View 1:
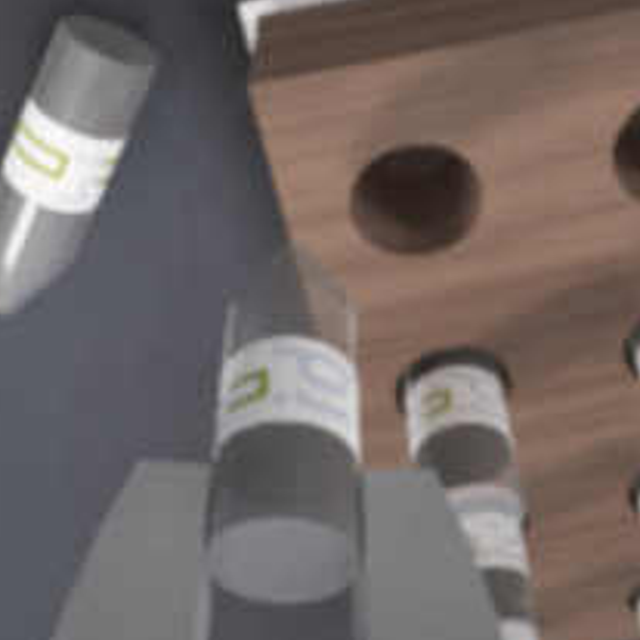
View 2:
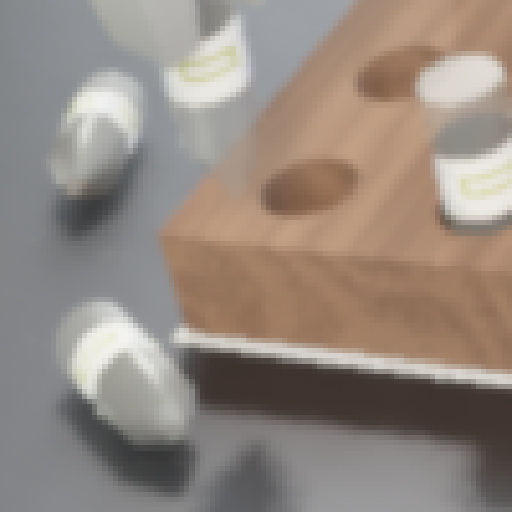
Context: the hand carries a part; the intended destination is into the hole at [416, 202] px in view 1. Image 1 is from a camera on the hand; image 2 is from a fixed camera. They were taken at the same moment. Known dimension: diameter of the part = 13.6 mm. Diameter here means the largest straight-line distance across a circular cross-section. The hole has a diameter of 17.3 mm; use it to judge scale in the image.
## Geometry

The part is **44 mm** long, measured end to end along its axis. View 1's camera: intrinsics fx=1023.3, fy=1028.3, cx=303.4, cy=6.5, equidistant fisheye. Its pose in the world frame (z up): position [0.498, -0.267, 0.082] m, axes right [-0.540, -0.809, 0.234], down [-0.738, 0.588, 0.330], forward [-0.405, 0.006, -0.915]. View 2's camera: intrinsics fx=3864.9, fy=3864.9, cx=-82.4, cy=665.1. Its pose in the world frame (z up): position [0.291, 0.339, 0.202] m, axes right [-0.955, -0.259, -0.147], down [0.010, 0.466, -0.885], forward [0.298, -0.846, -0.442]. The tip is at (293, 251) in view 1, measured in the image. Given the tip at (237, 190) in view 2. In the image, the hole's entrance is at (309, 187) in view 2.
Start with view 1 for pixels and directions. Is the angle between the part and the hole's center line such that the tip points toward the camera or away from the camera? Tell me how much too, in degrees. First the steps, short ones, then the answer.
If it were straight, the part would be seen about 37° from end-on
It's seen about 39° from end-on
Its tail end leans 39 - 37 = 2° away from the camera, so its tip points toward the camera
Answer: toward, 2 deg
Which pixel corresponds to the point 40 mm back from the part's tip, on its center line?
(284, 527)
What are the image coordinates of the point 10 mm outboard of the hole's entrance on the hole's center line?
(424, 249)
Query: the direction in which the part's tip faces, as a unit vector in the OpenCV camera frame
[0.01, -0.42, 0.91]
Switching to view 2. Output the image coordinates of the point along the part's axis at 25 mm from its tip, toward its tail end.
(204, 63)
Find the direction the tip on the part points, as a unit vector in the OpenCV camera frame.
[0.26, 0.74, 0.62]
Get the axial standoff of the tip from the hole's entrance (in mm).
9.7 mm
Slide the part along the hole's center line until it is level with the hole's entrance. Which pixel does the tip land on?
(251, 238)
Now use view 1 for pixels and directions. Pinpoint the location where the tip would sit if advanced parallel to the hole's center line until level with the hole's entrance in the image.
(294, 206)
